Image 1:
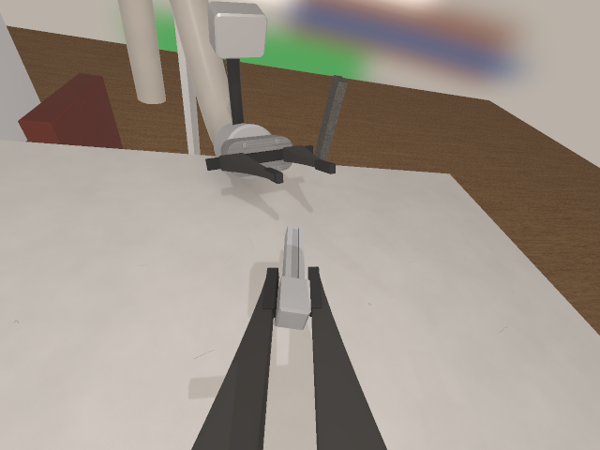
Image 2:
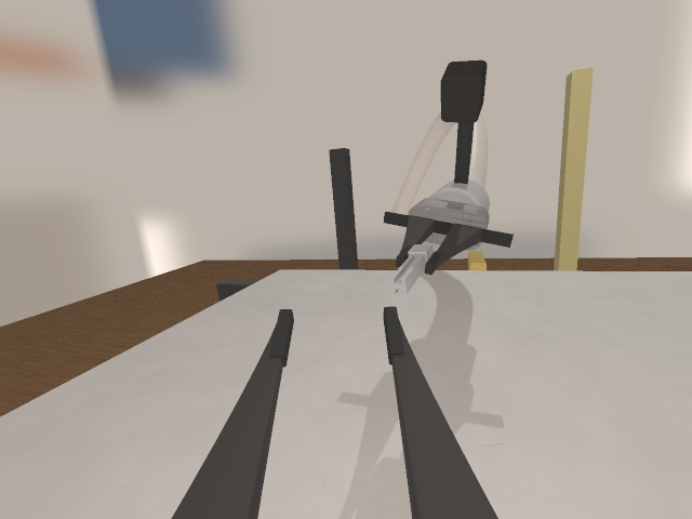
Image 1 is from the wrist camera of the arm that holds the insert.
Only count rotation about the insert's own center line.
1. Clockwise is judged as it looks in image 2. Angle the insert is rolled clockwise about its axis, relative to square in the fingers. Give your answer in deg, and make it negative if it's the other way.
-15
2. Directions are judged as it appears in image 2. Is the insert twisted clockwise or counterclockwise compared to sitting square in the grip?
Counterclockwise
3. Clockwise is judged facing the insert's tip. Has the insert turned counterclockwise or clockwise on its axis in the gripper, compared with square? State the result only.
Counterclockwise
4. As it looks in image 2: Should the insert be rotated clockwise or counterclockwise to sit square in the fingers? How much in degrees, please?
Clockwise, 15 degrees
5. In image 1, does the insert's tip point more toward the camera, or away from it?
Away
